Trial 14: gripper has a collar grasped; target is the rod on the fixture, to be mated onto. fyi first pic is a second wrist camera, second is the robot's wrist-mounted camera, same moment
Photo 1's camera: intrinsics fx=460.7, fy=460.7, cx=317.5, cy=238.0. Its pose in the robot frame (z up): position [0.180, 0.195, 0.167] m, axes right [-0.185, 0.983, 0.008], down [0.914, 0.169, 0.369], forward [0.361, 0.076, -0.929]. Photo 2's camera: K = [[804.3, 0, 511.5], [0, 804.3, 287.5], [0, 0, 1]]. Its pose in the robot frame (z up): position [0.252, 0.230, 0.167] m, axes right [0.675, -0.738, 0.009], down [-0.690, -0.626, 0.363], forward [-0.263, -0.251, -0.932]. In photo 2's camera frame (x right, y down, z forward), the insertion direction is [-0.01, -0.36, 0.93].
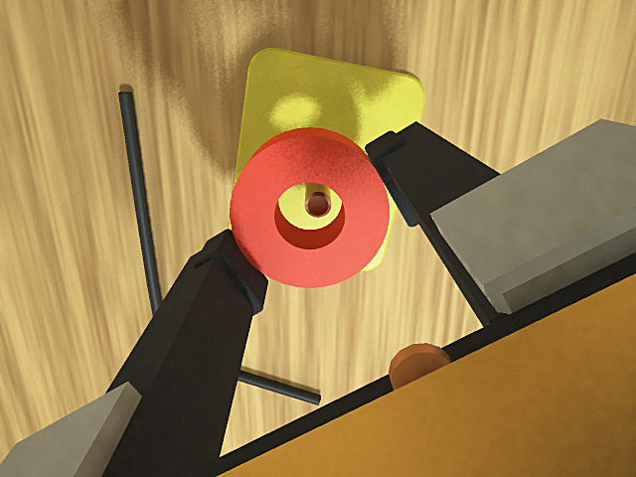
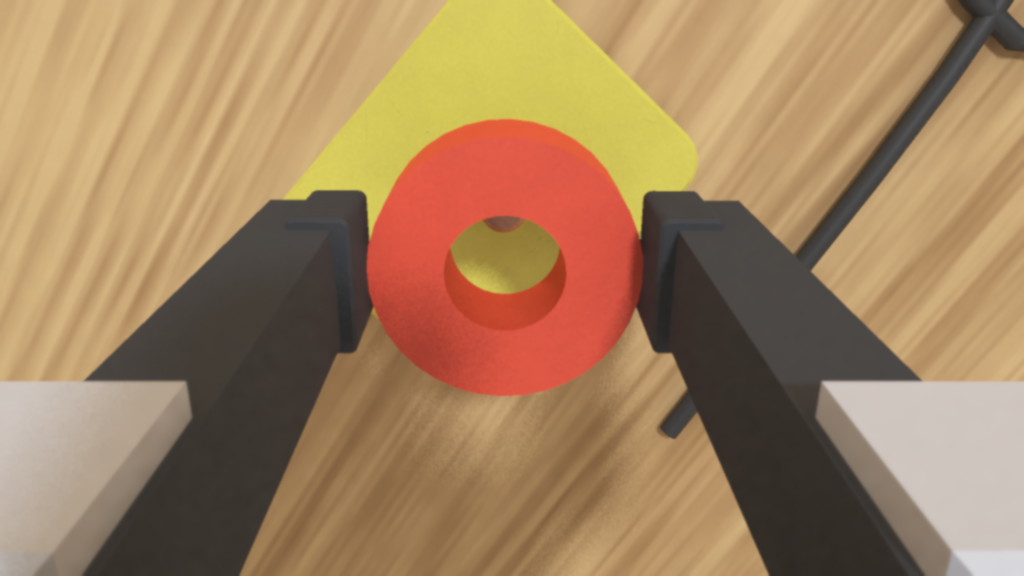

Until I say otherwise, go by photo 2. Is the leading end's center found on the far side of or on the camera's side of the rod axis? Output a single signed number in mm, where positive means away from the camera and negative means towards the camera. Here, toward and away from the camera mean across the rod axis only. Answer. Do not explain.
4.2
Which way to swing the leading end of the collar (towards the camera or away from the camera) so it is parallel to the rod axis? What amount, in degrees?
0 degrees
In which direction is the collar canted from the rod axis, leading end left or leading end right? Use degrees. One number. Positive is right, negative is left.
0
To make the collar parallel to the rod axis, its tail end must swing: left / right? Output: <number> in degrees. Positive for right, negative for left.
0
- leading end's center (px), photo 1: (310, 199)
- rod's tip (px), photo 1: (318, 205)
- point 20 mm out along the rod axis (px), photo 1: (318, 227)
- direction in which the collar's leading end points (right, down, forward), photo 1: [-0.01, -0.37, 0.93]
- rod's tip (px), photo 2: (503, 211)
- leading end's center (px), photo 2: (505, 242)
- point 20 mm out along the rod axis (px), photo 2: (503, 246)
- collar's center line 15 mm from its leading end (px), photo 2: (505, 272)
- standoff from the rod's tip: 5.1 mm
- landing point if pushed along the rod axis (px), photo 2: (505, 233)
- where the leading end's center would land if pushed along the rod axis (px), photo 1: (310, 195)
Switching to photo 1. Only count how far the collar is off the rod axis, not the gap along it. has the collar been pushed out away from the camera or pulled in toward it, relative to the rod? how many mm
pulled in toward the camera, 3.4 mm
